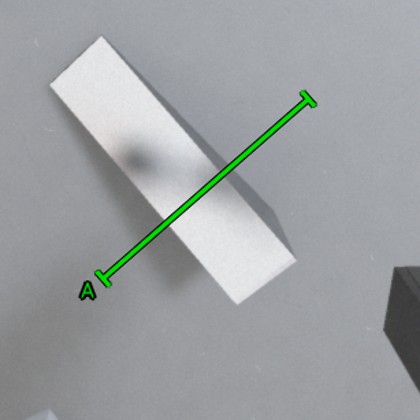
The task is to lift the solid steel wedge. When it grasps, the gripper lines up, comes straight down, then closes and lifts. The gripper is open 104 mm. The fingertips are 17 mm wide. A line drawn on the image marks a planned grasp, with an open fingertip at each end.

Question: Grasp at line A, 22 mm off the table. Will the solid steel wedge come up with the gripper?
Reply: Yes.
